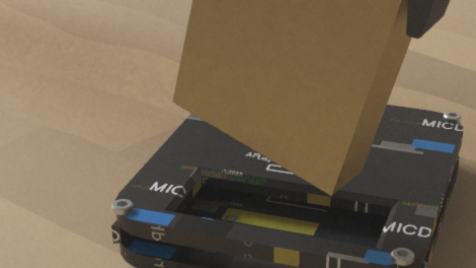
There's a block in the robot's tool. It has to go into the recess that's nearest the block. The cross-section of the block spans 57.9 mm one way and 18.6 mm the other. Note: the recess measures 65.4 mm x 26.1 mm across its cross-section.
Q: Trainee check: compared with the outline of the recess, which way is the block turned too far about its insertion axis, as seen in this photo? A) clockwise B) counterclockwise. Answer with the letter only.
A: A

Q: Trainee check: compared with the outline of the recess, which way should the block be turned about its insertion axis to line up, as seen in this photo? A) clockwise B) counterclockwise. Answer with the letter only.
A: B

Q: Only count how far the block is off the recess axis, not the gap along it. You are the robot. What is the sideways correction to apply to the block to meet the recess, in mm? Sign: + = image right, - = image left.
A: +6 mm

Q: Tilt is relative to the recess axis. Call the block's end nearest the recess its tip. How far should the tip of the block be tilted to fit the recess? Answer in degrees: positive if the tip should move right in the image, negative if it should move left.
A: +13°

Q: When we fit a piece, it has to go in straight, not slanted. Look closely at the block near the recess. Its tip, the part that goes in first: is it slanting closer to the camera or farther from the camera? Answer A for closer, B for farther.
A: B

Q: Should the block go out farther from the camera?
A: Yes
